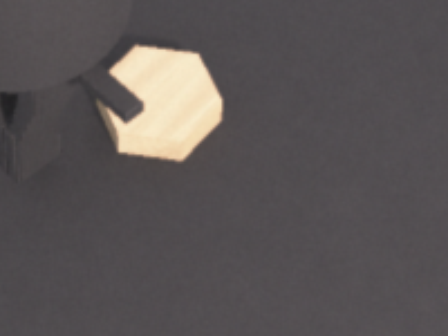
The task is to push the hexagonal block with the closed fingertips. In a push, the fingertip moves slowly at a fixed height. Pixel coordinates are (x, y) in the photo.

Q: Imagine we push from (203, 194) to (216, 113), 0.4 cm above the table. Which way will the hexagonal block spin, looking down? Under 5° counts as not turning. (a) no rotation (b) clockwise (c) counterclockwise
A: c
